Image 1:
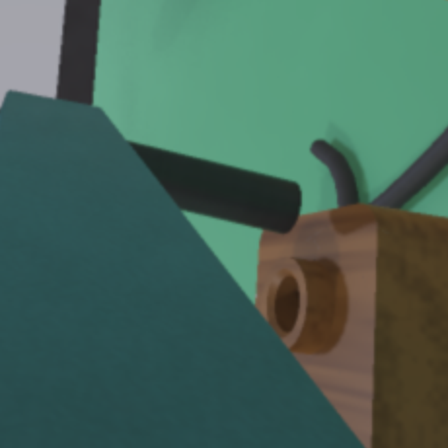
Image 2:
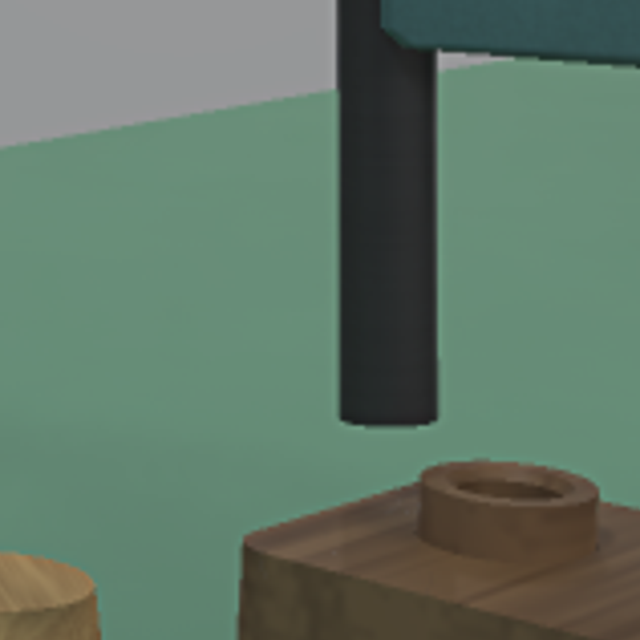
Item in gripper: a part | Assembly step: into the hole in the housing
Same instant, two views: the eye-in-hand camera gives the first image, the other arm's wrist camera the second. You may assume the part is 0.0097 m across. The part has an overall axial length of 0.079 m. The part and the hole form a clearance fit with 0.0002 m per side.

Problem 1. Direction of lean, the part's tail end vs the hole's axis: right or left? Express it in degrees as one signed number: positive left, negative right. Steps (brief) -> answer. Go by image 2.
Tip at [388, 418]
30 mm back along its center line: [387, 107]
If it were straight, that would be at [407, 110]
The difference has a component of 20.6 px left
At about 10.34 px/mm, that's 20.6 / 10.34 = 2.0 mm
Its tail end leans asin(2.0 / 30) = 4° that way, so its tip points right
Final answer: 4

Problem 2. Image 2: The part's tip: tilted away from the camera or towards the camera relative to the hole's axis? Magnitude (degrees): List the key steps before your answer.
If it were straight, the part would be seen about 77° from end-on
It's seen about 80° from end-on
Its tail end leans 80 - 77 = 3° away from the camera, so its tip points towards the camera
Final answer: Towards, 3°

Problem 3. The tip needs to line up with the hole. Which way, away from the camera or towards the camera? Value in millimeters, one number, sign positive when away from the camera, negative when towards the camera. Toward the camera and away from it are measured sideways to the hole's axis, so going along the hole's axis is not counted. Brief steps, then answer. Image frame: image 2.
Image 2: tip at [388, 418], hole at [509, 482]
Image 1: tip at [287, 207], hole at [282, 303]
Let g be the gap along the axis, d the offset away from image 2's camera, and s the offset to the right in image 2
s ≈ -11.7 mm
In image 2 it looks 5.1 mm out along the axis: 0.97 g + 0.24 d = 5.1
In image 1 it looks 0.4 mm out along the axis: 0.89 g - 0.38 d - 0.26 s = 0.4
Solving: g = 2.2 mm, d = 12.2 mm
Final answer: -12.2

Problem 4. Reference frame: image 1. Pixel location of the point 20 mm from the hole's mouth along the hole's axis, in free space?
[176, 288]

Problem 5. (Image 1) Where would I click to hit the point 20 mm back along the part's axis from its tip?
[181, 182]

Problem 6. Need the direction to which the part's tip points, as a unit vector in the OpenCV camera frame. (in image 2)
[0.00, 1.00, -0.03]

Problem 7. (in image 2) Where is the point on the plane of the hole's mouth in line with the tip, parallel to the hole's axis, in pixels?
[387, 441]

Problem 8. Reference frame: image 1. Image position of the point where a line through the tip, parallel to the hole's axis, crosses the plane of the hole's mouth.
[299, 209]

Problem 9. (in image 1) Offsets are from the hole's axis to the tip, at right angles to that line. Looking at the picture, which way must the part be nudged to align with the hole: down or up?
Down

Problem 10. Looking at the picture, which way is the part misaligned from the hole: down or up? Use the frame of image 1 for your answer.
Up
